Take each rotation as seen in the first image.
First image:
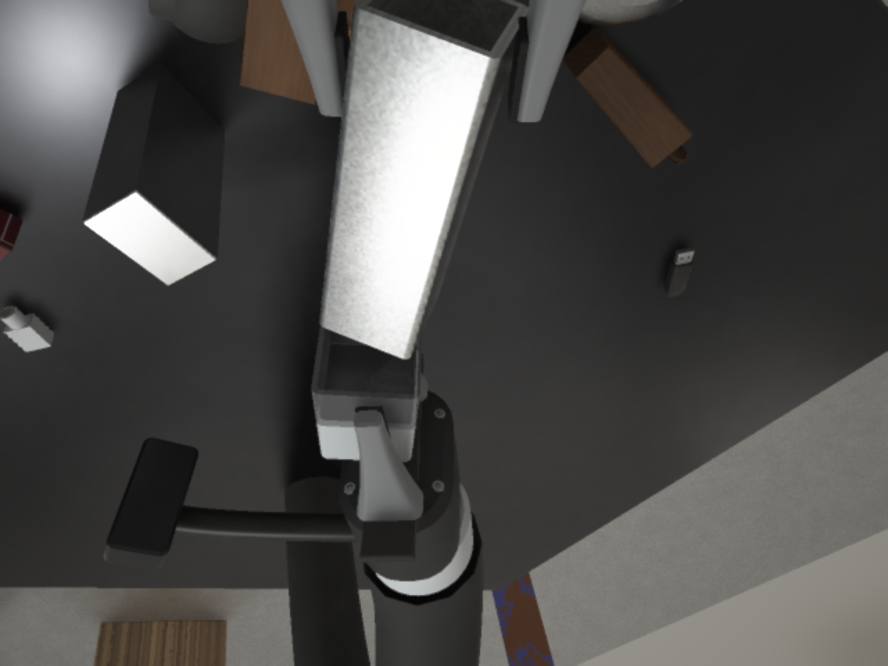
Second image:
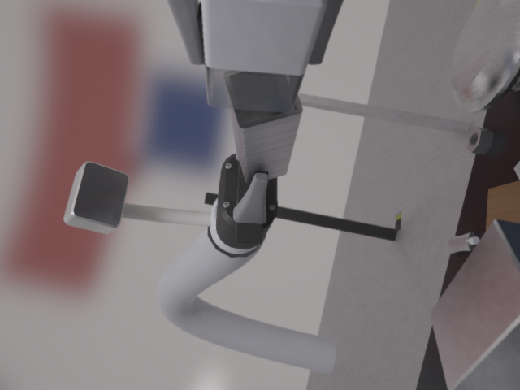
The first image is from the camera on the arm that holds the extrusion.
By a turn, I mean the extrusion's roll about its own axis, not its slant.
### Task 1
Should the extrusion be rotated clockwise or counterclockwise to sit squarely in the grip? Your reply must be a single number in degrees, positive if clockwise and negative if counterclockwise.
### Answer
-17.1

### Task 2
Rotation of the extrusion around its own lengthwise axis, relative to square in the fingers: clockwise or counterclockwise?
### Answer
clockwise
